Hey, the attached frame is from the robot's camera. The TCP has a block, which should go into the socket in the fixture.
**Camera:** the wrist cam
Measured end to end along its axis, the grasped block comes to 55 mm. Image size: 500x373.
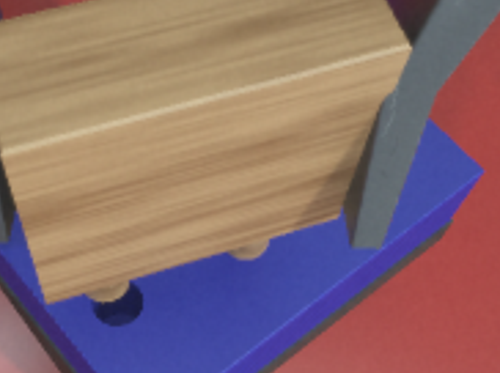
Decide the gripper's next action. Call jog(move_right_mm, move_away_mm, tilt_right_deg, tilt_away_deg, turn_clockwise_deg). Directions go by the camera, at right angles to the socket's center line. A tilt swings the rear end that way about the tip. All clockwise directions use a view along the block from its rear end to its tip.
jog(0.1, 0.0, 0, 0, -20)
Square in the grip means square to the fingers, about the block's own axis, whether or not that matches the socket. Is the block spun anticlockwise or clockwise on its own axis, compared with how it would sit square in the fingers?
anticlockwise
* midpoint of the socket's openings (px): (176, 260)
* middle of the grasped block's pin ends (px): (175, 260)
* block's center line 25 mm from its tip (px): (180, 182)
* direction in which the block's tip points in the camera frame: [-0.05, 0.38, 0.92]
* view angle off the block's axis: 25°
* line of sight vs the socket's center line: 25°
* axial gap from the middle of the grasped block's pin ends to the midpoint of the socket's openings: 0.2 mm
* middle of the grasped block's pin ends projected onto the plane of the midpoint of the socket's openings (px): (175, 260)
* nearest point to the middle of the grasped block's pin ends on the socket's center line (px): (176, 259)
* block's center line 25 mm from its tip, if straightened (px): (180, 182)
